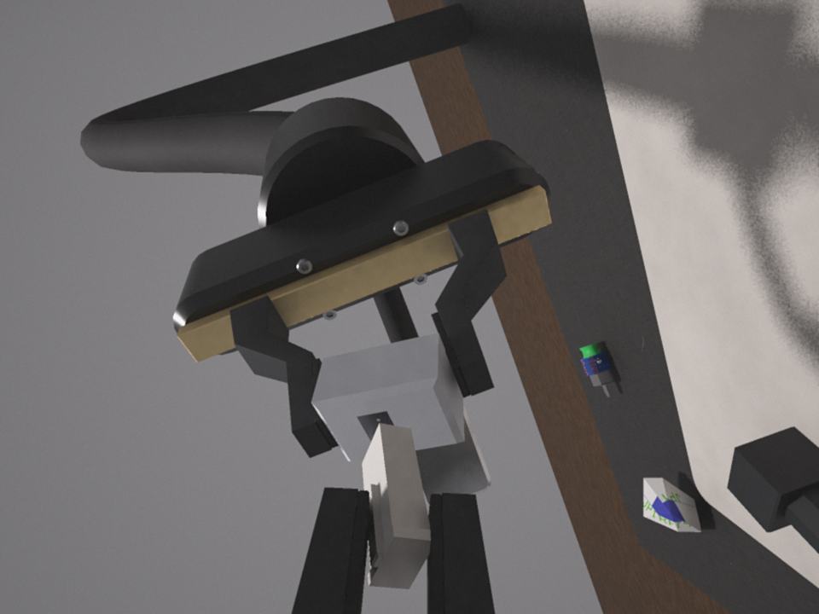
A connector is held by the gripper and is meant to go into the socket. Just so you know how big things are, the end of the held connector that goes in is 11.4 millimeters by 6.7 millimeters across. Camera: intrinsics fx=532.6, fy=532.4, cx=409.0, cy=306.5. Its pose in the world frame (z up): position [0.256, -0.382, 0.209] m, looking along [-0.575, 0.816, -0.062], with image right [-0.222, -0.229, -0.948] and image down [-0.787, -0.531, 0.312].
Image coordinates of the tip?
x=386, y=445
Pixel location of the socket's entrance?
x=380, y=431
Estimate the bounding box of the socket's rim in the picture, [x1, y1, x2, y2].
[356, 411, 404, 449]
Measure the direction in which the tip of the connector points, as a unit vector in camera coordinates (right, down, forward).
[-0.13, -0.51, 0.85]
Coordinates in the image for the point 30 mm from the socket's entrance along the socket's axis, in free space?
x=364, y=560
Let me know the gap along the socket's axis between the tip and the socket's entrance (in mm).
10
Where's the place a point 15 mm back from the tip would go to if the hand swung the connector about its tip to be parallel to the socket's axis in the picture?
x=378, y=511
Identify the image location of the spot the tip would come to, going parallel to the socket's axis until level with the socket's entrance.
x=390, y=408
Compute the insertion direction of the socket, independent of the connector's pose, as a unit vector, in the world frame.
[0.00, 0.96, -0.29]
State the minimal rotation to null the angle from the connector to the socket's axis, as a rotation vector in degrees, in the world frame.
[-12, -1, -3]
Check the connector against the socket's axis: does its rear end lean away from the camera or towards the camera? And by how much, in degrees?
7° towards
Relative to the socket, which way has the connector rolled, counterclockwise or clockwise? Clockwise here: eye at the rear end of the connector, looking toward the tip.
clockwise
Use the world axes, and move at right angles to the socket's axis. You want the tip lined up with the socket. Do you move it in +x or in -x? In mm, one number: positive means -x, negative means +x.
7
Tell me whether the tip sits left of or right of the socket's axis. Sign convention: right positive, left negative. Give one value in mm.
1
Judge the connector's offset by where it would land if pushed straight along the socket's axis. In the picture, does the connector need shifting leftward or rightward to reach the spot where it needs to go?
It needs shifting leftward.
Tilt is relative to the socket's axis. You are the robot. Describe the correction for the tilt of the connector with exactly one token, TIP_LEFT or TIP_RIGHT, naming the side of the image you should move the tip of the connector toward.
TIP_RIGHT
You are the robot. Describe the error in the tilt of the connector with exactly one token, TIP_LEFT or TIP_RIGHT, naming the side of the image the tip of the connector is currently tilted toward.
TIP_LEFT
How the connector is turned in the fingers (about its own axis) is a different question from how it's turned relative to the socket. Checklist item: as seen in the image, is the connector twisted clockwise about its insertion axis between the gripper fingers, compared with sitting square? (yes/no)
Yes
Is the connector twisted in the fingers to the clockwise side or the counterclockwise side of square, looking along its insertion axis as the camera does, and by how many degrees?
the clockwise side, 18 degrees
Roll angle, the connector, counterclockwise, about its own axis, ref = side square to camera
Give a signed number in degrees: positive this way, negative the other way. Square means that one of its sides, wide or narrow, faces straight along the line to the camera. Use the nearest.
-24
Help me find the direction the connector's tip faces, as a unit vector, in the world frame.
[-0.05, 0.99, -0.09]
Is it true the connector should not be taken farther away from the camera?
No
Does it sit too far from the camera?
No.
